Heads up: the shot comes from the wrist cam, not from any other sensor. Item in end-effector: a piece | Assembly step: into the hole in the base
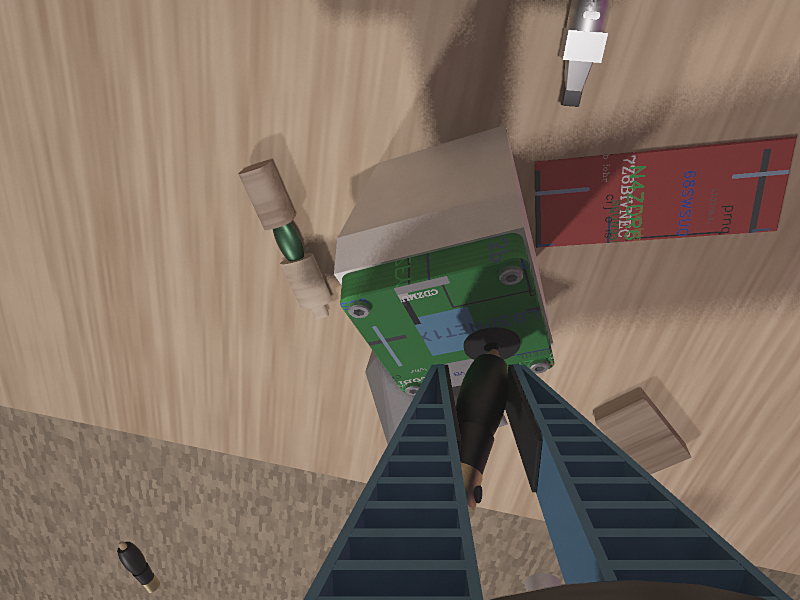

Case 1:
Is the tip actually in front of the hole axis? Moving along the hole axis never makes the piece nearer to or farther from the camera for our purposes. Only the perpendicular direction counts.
Yes
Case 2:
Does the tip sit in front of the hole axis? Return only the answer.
Yes
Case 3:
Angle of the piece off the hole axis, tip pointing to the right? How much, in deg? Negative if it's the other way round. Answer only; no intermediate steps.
+17
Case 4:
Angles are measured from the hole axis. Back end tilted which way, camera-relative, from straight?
Toward the camera.
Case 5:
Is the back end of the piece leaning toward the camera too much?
Yes
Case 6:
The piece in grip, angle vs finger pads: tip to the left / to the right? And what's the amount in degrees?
18° right
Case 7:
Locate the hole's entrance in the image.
(491, 347)
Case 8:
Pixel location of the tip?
(494, 351)
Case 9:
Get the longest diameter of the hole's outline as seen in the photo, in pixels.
16
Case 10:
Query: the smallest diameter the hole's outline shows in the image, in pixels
9
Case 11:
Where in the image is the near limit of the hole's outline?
(491, 342)
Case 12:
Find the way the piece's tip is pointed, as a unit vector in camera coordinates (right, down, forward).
[0.31, -0.70, 0.65]
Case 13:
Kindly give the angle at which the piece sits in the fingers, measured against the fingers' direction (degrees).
31
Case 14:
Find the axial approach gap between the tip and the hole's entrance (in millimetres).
2
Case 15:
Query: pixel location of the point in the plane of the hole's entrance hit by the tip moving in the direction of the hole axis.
(493, 345)
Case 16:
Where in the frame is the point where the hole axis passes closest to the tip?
(492, 353)
